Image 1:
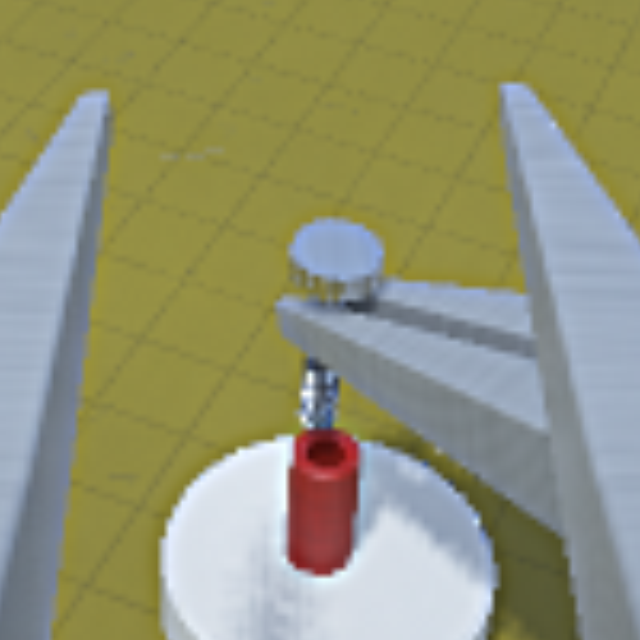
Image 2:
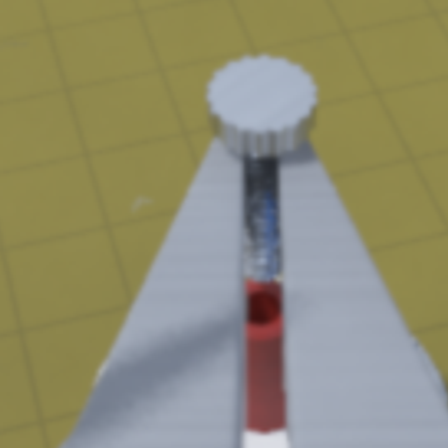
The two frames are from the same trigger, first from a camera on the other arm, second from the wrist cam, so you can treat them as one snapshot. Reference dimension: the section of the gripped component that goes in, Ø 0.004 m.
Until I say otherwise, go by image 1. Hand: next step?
Shift the gripped component 1 mm right and 1 mm toward the camera. Then guide it straight in.
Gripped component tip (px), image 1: [316, 417]
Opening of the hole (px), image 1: [326, 449]
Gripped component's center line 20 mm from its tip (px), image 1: [334, 274]
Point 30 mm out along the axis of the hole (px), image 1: [343, 232]
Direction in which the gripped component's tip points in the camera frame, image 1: [-0.06, 0.86, 0.50]
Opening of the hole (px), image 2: [260, 305]
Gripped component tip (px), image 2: [261, 267]
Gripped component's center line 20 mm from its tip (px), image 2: [261, 120]
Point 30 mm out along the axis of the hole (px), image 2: [252, 74]
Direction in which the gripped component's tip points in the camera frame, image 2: [0.03, 0.77, 0.64]
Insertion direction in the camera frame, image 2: [0.05, 0.78, 0.62]
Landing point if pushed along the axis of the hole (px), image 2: [262, 291]
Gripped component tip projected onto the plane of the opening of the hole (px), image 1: [315, 440]
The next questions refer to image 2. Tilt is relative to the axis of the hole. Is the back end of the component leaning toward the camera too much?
Yes
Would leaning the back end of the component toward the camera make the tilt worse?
Yes
